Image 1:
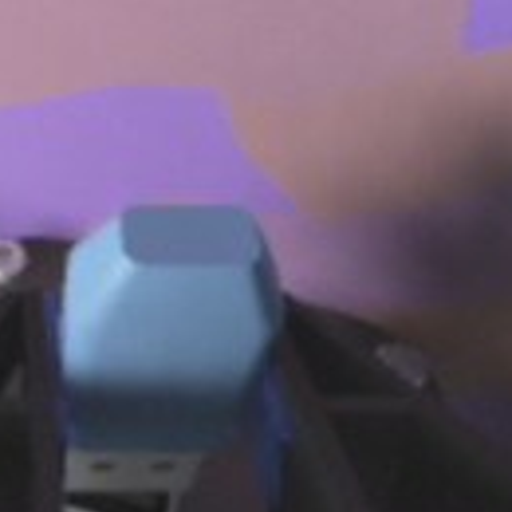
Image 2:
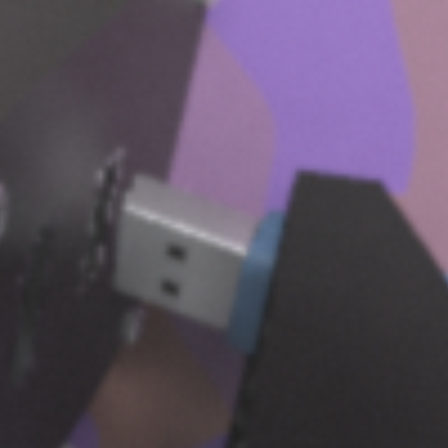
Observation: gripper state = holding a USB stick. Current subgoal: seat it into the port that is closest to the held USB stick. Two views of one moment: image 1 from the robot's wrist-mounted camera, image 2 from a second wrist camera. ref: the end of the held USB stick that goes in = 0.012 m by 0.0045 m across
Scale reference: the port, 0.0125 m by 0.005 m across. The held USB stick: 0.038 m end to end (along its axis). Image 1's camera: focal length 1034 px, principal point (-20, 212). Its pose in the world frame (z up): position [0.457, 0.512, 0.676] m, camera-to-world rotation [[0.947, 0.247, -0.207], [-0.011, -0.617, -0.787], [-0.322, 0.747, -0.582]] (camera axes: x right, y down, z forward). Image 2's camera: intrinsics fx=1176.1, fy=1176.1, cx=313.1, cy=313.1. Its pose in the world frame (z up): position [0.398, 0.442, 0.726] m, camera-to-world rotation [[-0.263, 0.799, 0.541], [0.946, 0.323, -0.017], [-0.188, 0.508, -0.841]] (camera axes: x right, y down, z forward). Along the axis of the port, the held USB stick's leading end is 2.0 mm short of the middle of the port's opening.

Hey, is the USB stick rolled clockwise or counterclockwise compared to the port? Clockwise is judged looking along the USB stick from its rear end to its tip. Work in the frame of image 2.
Counterclockwise

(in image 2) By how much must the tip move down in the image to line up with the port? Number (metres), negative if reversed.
-0.0001

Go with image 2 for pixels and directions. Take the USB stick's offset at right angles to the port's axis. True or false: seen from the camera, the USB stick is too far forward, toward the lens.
False

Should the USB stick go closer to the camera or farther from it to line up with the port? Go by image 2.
Closer
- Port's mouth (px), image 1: (102, 491)
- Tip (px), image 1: (123, 467)
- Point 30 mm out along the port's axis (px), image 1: (137, 320)
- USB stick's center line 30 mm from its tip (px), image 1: (171, 297)
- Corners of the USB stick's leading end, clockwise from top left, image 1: (58, 445), (185, 445), (190, 491), (60, 491)
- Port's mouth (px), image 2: (99, 222)
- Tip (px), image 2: (125, 232)
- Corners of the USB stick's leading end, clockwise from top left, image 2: (139, 172), (129, 255), (111, 288), (120, 205)
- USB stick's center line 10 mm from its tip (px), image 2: (225, 269)
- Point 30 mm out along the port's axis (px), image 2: (413, 329)
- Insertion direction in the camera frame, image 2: [-0.95, -0.32, 0.02]
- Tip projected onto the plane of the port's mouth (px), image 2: (104, 225)
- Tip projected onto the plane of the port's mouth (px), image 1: (121, 476)

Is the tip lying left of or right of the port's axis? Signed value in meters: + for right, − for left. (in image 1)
0.0014

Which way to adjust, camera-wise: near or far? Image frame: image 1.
Near.

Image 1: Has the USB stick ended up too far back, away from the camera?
Yes
